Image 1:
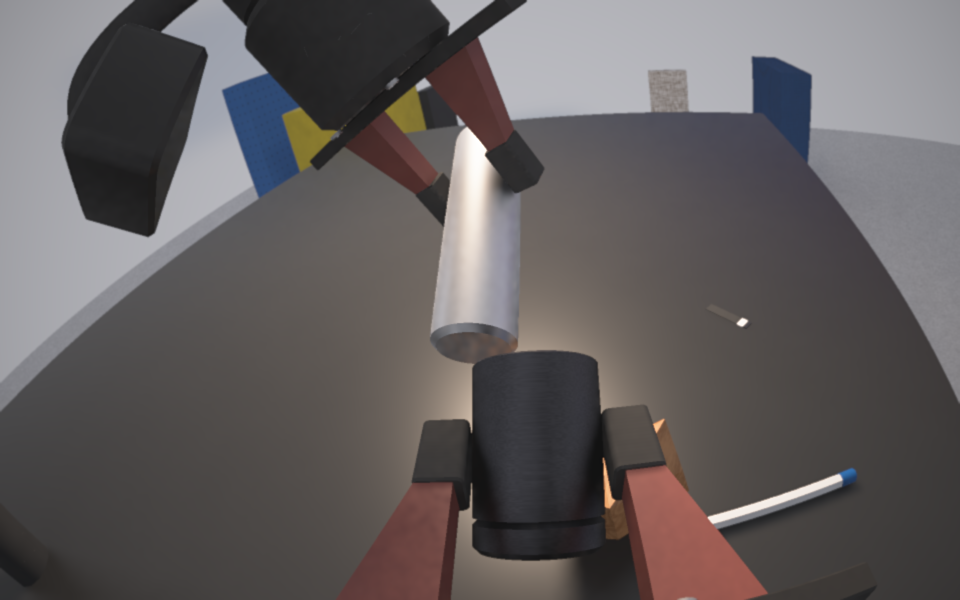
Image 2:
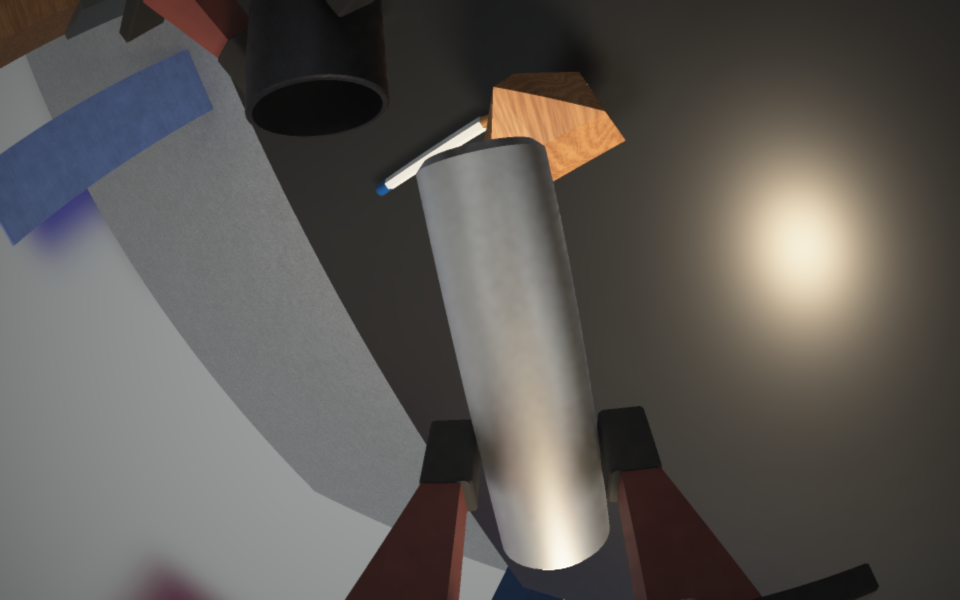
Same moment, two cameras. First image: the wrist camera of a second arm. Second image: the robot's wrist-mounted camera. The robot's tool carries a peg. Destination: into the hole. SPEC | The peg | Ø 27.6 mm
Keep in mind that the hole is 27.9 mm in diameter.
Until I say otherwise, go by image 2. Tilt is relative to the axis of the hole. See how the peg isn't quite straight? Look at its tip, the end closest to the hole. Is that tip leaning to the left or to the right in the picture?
Left
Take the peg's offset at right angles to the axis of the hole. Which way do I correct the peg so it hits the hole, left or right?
left
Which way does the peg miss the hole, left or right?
right
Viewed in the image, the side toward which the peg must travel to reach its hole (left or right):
Left
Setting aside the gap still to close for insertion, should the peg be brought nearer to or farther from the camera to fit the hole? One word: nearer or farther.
nearer
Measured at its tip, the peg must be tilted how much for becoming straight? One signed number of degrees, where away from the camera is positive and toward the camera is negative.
+7.6°
